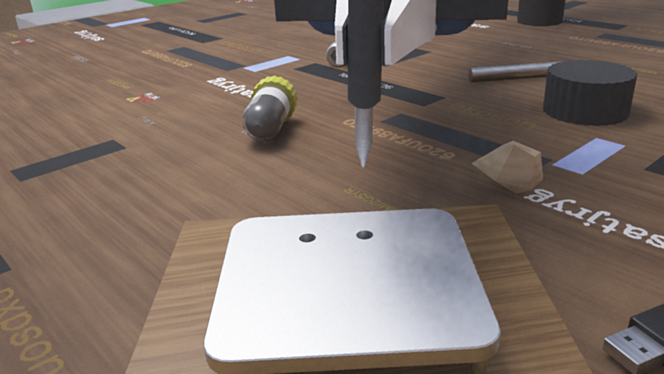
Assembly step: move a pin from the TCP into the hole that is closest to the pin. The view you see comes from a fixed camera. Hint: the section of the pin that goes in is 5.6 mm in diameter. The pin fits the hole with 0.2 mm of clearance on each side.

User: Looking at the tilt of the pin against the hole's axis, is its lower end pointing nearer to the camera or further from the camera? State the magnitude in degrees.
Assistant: 0°

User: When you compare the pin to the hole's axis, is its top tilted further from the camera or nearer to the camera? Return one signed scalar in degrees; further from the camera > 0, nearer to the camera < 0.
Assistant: 0

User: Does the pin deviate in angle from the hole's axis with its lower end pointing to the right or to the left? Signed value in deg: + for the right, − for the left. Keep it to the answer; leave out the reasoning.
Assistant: -2

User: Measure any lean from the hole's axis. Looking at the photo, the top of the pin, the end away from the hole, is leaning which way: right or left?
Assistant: right

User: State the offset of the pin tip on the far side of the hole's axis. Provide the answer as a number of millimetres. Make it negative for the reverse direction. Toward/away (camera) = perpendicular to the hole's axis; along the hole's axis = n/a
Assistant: 0

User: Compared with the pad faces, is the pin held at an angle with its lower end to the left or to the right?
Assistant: Left
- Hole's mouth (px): (364, 234)
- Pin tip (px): (363, 166)
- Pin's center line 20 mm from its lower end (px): (364, 107)
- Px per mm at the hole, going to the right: 2.9
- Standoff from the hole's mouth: 26 mm
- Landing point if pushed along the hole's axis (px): (364, 234)
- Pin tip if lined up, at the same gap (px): (362, 166)
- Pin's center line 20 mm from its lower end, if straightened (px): (361, 107)
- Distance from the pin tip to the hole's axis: 0 mm
